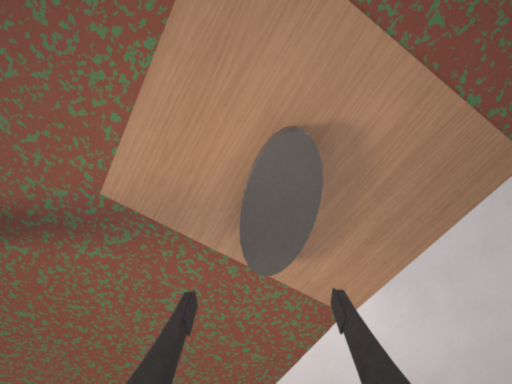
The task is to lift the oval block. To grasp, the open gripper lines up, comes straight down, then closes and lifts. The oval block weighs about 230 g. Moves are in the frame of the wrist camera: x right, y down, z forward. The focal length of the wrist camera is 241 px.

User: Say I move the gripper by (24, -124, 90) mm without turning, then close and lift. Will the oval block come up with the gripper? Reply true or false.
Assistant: false
